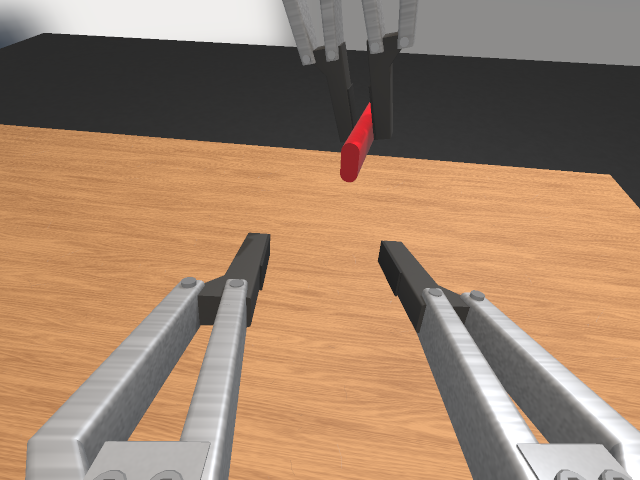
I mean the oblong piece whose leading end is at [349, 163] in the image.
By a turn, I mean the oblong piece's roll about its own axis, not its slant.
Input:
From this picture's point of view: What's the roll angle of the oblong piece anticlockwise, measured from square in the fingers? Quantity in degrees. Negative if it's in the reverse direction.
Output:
-12
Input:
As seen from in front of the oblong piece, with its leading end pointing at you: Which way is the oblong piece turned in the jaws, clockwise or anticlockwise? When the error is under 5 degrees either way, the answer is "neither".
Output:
clockwise
